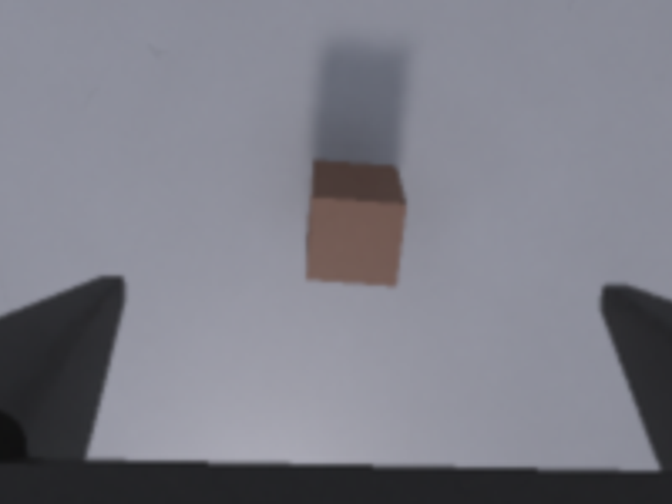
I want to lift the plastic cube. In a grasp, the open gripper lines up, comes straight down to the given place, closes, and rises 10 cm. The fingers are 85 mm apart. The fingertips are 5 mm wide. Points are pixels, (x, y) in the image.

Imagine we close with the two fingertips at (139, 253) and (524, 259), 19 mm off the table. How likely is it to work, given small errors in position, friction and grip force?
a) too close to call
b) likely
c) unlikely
a
